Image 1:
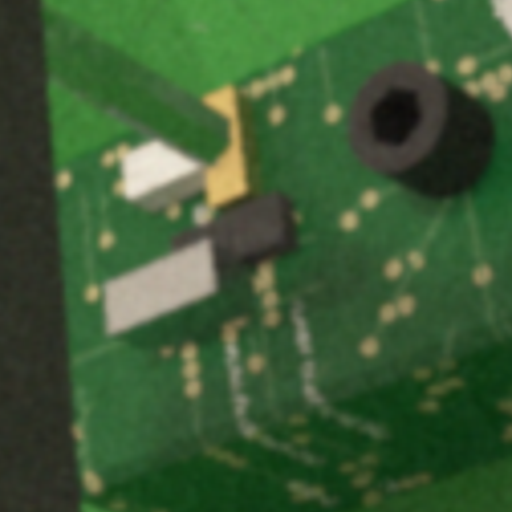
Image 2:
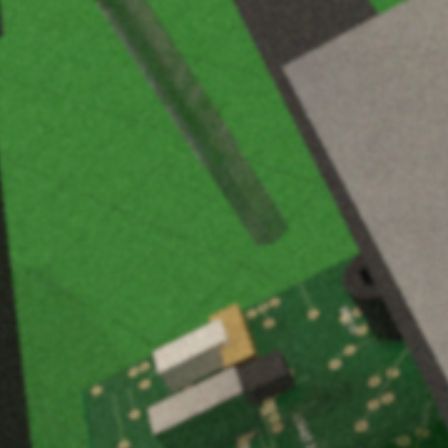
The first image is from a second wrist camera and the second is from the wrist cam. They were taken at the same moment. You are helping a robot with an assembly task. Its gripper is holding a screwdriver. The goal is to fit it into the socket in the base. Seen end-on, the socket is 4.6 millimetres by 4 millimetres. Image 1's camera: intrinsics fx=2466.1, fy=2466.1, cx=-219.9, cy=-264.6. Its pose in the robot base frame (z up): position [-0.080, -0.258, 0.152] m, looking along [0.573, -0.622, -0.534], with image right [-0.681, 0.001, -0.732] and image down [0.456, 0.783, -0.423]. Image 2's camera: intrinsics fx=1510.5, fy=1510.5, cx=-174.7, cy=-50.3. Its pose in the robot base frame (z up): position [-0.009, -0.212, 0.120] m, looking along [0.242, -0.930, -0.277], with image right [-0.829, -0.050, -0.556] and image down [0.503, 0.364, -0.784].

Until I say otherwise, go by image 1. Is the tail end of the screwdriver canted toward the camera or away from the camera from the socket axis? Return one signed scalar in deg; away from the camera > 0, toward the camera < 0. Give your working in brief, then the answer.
Leading end at (213, 141)
10 mm back along its center line: (110, 80)
If it were straight, that would be at (111, 88)
The difference has a component of 4.9 px away from the camera
At about 11.03 px/mm, that's 4.9 / 11.03 = 0.4 mm
Its tail end leans asin(0.4 / 10) = 2° that way, so its leading end points toward the camera
Answer: 2
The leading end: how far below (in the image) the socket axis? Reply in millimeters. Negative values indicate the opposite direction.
7.2
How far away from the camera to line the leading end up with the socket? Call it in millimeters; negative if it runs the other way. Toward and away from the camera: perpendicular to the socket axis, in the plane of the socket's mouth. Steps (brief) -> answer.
Image 1: leading end at (213, 141), socket at (395, 116)
Image 2: leading end at (271, 233), socket at (380, 269)
Let g be the gap along the axis, d the offset away from image 1's camera, and s the offset downward in image 1
s ≈ 7.2 mm
In image 1 it looks 9.1 mm out along the axis: 0.66 g + 0.75 d - 0.02 s = 9.1
In image 2 it looks -6.8 mm across the axis (right is positive): -0.67 d - 0.74 s = -6.8
Solving: g = 11.5 mm, d = 2.2 mm
Answer: -2.2
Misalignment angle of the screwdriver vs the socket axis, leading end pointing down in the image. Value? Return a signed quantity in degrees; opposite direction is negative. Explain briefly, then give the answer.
Leading end at (213, 141)
10 mm back along its center line: (110, 80)
If it were straight, that would be at (111, 88)
The difference has a component of 6.3 px up in the image
At about 15.99 px/mm, that's 6.3 / 15.99 = 0.4 mm
Its tail end leans asin(0.4 / 10) = 2° that way, so its leading end points down in the image
Answer: 2
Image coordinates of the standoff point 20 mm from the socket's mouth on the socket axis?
(202, 6)
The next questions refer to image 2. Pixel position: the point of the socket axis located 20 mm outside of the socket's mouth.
(283, 115)
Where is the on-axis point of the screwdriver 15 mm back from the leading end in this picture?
(192, 110)
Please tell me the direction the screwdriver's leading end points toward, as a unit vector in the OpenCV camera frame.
[0.56, 0.80, 0.22]
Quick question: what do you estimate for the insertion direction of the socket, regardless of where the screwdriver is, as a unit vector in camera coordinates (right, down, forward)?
[0.56, 0.78, 0.28]
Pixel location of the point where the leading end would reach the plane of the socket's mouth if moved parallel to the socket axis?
(328, 320)
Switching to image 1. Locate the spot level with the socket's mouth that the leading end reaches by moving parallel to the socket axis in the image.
(322, 198)
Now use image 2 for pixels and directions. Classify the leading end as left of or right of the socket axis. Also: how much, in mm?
6.9 mm left
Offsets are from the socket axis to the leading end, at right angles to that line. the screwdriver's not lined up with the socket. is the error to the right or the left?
to the left
